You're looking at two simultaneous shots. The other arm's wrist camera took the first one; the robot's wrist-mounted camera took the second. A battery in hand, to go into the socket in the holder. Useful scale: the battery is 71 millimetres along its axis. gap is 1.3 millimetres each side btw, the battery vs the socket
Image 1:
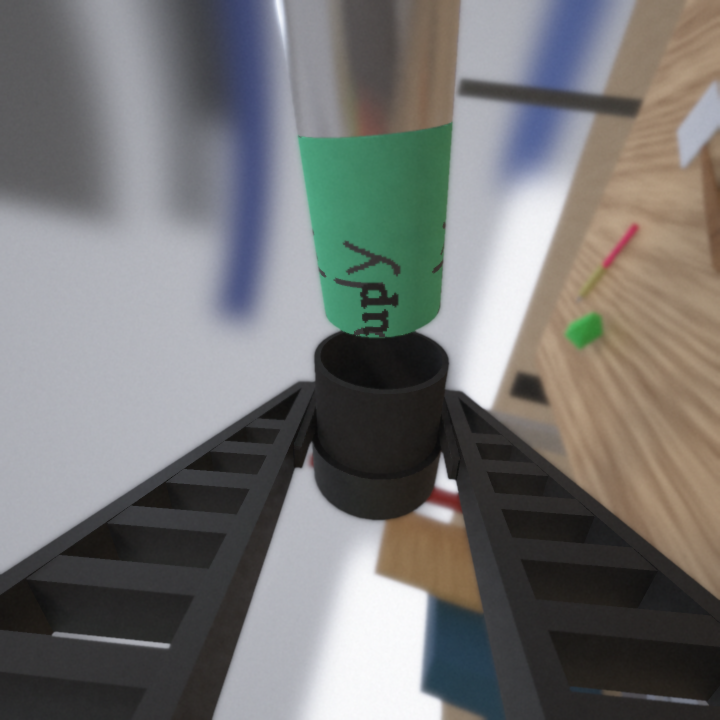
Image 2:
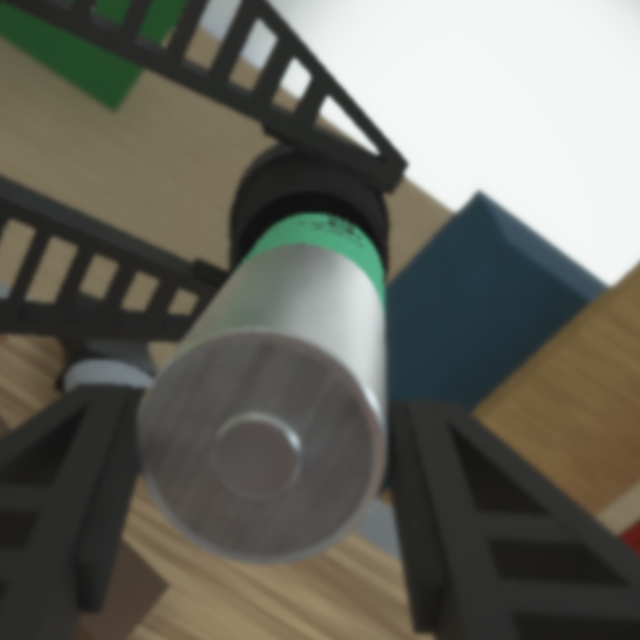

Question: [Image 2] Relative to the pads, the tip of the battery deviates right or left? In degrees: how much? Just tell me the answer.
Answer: Right, 6°
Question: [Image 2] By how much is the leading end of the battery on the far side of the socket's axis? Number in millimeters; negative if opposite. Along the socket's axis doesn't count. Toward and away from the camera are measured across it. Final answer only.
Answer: +0.1
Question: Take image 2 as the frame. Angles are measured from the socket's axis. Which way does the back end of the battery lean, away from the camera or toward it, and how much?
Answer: Toward the camera, 8 degrees.
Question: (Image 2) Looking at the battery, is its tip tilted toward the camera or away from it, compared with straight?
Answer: away
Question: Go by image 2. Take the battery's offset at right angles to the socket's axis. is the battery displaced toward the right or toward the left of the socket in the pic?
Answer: toward the right
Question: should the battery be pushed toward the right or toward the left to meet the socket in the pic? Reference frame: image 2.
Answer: toward the left
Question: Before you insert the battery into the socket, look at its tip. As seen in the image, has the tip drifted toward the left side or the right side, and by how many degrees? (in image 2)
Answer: The right side, 4 degrees
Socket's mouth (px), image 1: (381, 353)
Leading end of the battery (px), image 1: (382, 306)
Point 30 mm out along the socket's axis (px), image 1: (391, 182)
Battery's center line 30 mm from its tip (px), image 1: (373, 107)
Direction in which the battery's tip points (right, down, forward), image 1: [0.08, 0.79, 0.61]
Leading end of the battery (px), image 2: (313, 281)
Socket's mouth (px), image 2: (308, 262)
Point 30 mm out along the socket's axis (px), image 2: (307, 332)
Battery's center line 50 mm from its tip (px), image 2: (281, 379)
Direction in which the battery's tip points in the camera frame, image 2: [0.15, -0.26, 0.95]
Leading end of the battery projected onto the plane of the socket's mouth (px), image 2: (313, 262)
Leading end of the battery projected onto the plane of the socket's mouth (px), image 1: (379, 351)
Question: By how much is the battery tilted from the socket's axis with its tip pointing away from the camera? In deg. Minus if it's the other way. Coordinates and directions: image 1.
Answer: +7
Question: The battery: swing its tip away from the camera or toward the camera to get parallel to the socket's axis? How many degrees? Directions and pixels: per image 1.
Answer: Toward, 7°
